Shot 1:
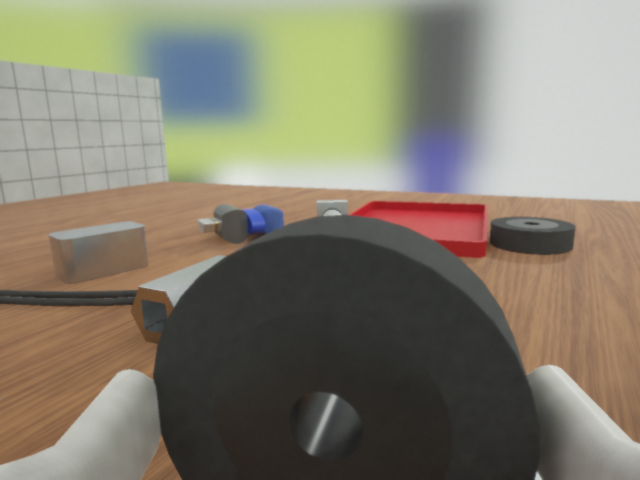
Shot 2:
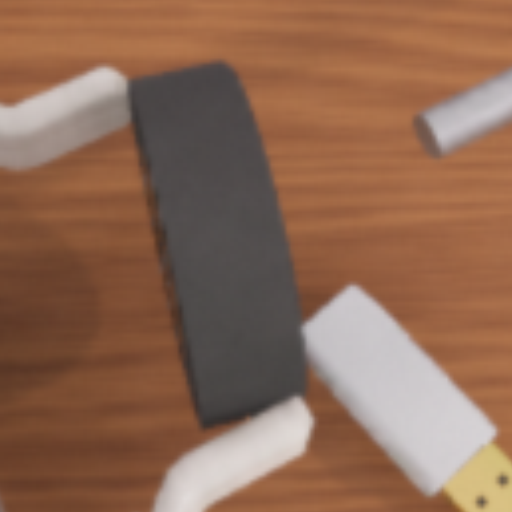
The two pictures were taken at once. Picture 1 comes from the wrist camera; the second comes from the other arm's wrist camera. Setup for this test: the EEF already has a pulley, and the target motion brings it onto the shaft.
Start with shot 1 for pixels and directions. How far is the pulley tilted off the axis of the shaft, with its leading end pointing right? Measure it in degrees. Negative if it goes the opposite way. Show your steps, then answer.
Leading end at (348, 371)
10 mm back along its center line: (334, 403)
If it were straight, that would be at (351, 405)
The difference has a component of 16.3 px left
At about 6.7 px/mm, that's 16.3 / 6.7 = 2.4 mm
Its rear end leans asin(2.4 / 10) = 14° that way, so its leading end points right
So: 14
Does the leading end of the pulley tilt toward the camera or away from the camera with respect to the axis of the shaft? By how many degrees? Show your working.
Leading end at (348, 371)
10 mm back along its center line: (334, 403)
If it were straight, that would be at (351, 405)
The difference has a component of 1.3 px toward the camera
At about 5.96 px/mm, that's 1.3 / 5.96 = 0.2 mm
Its rear end leans asin(0.2 / 10) = 1° that way, so its leading end points away from the camera
So: away, 1°
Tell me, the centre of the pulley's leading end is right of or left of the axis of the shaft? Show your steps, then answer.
Leading end at (348, 371), shaft at (336, 301)
Gap along the axis ≈ 31.4 mm
Pushed straight on, it lands at (342, 303)
Its miss has a component of 5.9 px right
Scale that way ≈ 4.22 px/mm
Offset = 5.9 / 4.22 = 1.4 mm
So: right
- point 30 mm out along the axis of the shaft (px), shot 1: (339, 364)
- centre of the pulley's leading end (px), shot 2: (261, 230)
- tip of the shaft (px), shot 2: (426, 137)
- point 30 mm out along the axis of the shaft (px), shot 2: (264, 217)
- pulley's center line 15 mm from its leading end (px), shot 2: (167, 251)
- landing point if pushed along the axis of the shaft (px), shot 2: (431, 145)
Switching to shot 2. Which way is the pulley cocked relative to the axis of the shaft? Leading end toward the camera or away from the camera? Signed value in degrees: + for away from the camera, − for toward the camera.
-4
